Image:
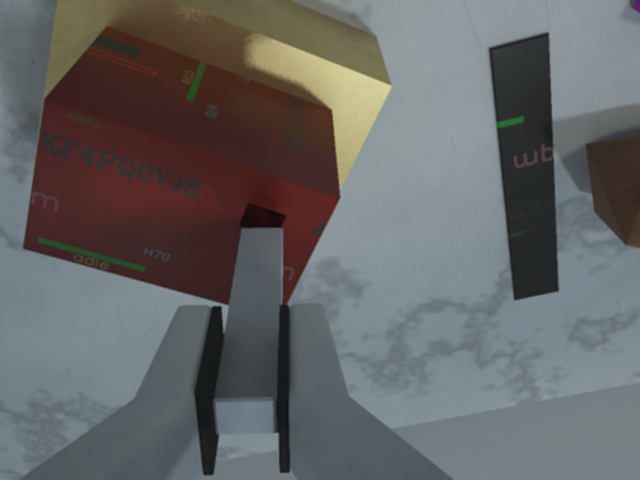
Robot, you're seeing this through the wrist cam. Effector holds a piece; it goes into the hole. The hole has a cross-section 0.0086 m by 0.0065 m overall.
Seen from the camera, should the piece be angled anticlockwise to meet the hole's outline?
No
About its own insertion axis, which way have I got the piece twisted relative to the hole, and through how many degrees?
Counterclockwise, through 21.3 degrees.
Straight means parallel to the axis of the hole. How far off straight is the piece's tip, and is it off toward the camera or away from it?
9.8°, away from the camera
